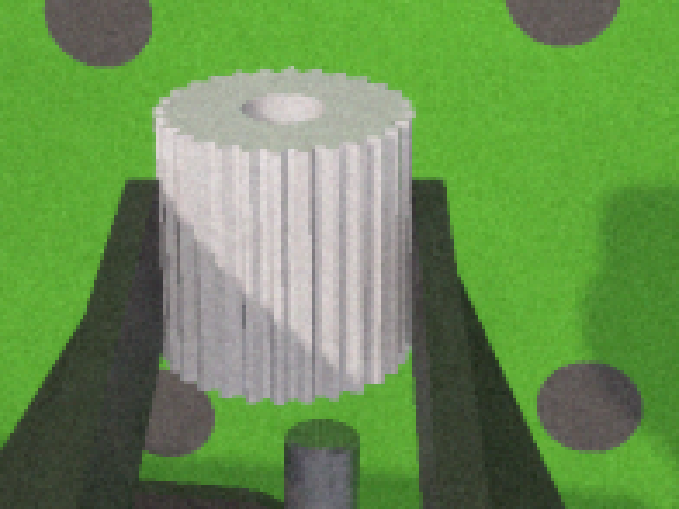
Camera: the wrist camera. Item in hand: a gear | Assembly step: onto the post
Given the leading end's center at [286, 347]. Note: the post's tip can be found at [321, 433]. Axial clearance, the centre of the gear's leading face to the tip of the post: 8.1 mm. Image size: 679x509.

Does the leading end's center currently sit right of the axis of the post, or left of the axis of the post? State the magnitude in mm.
Left, 3 mm
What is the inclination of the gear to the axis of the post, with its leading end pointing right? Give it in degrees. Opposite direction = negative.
1
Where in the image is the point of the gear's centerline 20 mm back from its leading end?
[284, 123]
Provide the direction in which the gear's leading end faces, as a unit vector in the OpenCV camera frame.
[0.00, 0.93, 0.38]
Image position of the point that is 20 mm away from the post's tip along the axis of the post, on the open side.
[323, 215]
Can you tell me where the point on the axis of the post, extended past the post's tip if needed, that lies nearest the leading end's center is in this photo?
[322, 347]
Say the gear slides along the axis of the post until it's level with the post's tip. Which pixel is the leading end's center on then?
[286, 434]
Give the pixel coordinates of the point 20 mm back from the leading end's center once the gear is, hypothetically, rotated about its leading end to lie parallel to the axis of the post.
[286, 121]
